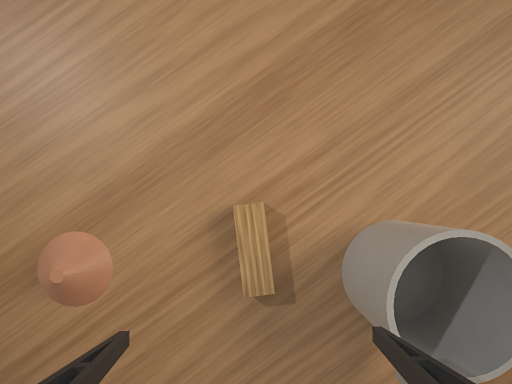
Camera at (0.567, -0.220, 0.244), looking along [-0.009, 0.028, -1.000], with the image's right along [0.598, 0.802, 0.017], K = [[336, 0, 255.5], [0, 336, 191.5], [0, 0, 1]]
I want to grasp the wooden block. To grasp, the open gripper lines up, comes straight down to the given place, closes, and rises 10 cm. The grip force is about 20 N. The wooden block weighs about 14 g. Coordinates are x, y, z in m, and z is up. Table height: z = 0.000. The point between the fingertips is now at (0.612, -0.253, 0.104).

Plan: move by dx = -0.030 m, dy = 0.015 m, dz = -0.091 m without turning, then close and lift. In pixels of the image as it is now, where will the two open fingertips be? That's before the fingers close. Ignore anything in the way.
(168, 234) and (315, 232)

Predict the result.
It's held firmly, and lifts cleanly.

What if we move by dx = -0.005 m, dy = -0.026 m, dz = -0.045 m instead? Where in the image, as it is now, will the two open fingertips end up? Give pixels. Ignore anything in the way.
(114, 325) and (298, 322)

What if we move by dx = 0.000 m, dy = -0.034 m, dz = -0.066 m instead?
(123, 327) and (289, 324)

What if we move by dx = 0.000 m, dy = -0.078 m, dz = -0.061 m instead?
(57, 377) and (229, 373)

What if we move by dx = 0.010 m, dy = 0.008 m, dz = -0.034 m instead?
(177, 318) and (372, 314)

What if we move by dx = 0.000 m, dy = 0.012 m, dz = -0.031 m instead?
(170, 298) and (368, 295)

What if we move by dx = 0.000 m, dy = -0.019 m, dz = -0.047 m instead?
(132, 324) and (314, 321)

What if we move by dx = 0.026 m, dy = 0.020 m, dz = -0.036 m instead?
(215, 327) and (407, 323)
